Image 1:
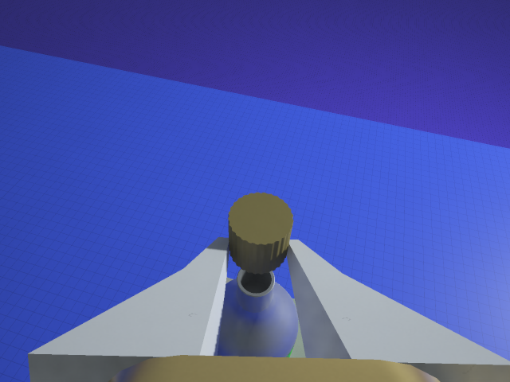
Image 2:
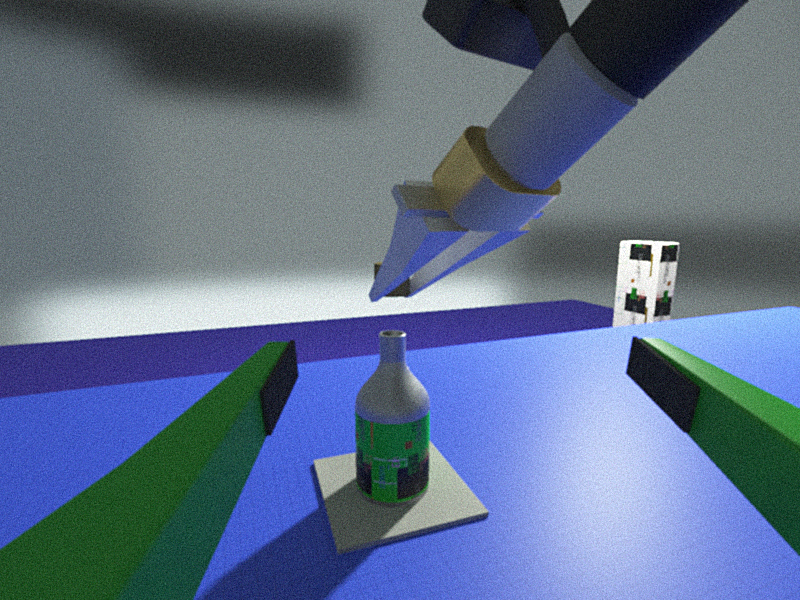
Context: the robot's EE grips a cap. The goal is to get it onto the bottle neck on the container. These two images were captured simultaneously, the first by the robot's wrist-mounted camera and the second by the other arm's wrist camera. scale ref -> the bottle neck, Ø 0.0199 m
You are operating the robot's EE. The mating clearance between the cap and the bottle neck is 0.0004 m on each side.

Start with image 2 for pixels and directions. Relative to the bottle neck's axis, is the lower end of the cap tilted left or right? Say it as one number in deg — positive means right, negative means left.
0
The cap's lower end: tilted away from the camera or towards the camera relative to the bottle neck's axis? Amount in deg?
0°
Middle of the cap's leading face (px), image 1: (258, 247)
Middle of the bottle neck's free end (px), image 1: (255, 278)
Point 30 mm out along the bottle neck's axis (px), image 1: (258, 247)
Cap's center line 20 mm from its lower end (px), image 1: (260, 221)
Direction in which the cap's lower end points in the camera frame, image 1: [-0.04, 0.66, 0.75]
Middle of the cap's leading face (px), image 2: (392, 294)
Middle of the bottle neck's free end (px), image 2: (392, 333)
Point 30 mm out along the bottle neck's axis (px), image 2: (392, 294)
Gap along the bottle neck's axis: 30.0 mm
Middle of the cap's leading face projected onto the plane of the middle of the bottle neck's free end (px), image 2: (392, 333)
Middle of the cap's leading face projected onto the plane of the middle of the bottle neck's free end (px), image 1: (255, 278)
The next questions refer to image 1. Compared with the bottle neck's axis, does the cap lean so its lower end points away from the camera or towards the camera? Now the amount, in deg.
0°
